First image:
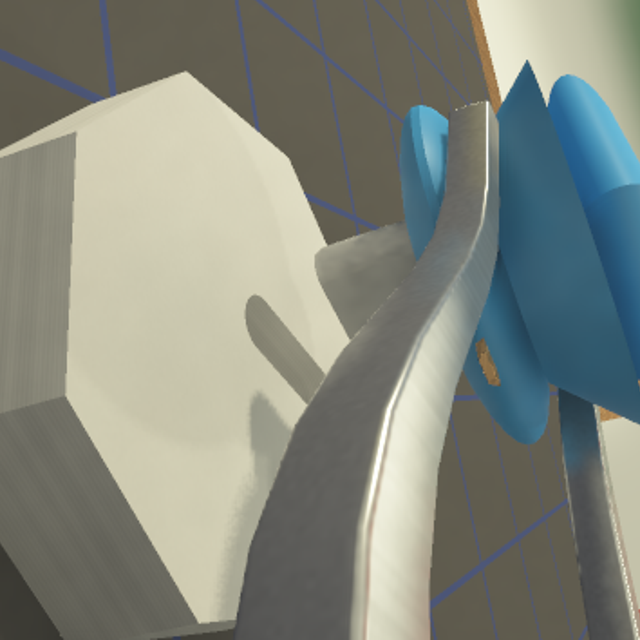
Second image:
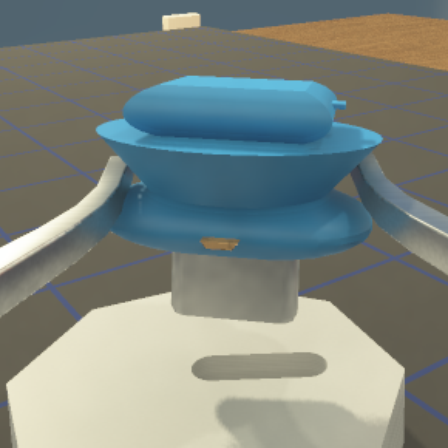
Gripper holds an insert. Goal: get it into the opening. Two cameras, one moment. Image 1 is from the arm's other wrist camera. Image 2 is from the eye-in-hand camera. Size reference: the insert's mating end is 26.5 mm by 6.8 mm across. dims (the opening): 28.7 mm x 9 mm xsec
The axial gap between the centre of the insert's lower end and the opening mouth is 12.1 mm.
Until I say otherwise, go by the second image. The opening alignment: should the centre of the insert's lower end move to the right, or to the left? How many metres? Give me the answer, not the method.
Right, 0.0051 m

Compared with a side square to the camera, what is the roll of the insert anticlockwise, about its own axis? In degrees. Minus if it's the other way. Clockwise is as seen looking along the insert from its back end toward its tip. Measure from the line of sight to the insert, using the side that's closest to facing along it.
-9

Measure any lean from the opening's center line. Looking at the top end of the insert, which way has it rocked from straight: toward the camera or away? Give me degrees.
Away from the camera, 7°

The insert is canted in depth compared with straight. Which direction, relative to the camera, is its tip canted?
Toward the camera

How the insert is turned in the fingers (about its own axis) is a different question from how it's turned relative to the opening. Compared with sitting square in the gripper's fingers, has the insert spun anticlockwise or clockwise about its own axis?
Clockwise

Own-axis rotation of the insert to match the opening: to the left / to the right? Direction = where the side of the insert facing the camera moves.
Right

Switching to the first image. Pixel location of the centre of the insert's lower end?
(347, 320)

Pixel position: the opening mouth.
(292, 360)

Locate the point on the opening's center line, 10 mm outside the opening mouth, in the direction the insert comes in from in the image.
(349, 345)

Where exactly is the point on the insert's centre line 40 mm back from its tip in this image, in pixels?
(598, 239)

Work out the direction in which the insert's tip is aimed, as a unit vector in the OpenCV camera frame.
[-0.95, 0.31, 0.07]

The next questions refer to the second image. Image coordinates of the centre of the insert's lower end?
(233, 313)

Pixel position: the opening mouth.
(259, 365)

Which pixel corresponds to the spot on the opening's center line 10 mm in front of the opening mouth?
(258, 322)

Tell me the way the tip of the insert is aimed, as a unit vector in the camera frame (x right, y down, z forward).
[-0.03, 1.00, 0.07]

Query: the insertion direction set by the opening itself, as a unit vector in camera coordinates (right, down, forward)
[0.02, 0.98, 0.19]

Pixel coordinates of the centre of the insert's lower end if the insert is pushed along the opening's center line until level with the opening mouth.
(235, 366)

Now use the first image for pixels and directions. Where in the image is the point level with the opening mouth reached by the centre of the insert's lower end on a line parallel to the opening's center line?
(276, 340)

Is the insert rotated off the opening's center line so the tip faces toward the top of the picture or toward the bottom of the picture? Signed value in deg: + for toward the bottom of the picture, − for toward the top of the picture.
3

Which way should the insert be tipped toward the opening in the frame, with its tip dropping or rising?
rising

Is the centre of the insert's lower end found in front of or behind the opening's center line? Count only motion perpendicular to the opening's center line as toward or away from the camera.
In front
